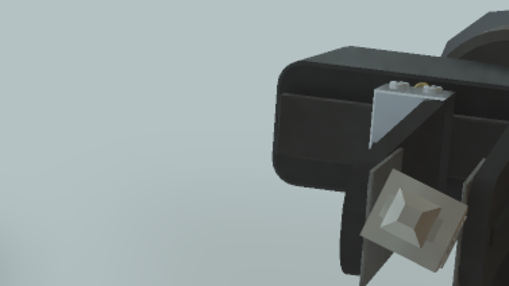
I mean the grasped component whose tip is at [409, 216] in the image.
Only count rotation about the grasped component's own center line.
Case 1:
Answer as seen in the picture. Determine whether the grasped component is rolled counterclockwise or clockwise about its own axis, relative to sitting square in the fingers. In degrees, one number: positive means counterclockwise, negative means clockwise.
-19
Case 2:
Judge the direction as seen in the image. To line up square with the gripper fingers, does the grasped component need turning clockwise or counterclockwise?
Counterclockwise
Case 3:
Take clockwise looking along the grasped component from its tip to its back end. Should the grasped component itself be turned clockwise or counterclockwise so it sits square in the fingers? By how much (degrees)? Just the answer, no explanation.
Counterclockwise, 19°
